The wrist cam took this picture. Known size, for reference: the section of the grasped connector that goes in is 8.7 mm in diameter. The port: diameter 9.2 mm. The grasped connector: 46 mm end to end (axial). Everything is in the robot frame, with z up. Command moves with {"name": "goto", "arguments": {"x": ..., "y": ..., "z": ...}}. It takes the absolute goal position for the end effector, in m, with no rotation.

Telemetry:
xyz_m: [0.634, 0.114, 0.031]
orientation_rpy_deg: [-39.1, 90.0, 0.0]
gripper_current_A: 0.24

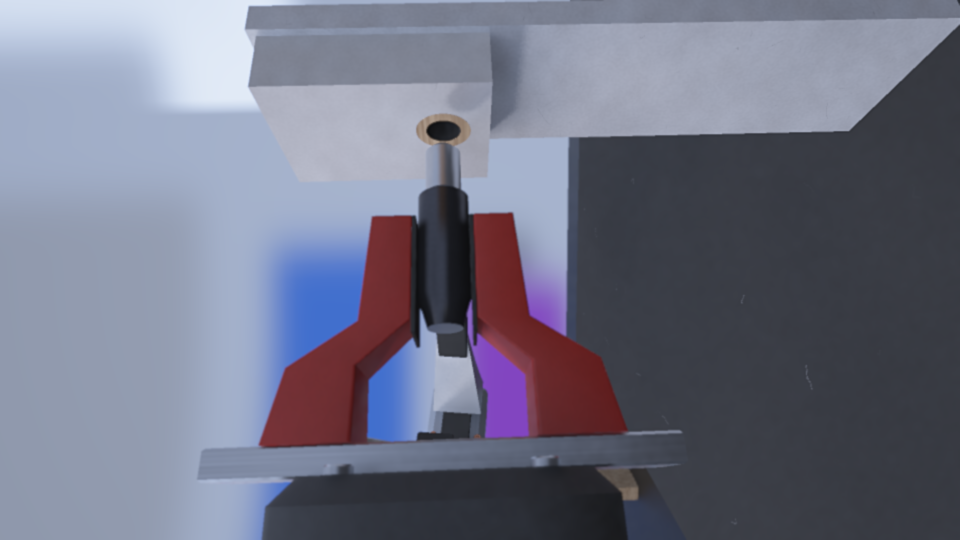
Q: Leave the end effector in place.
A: {"name": "goto", "arguments": {"x": 0.634, "y": 0.114, "z": 0.031}}
